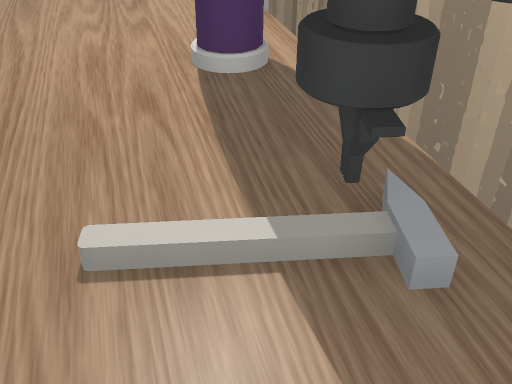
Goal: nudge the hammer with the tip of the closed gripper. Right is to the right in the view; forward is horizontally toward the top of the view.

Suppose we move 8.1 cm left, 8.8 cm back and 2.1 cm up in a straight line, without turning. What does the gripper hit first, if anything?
Nothing
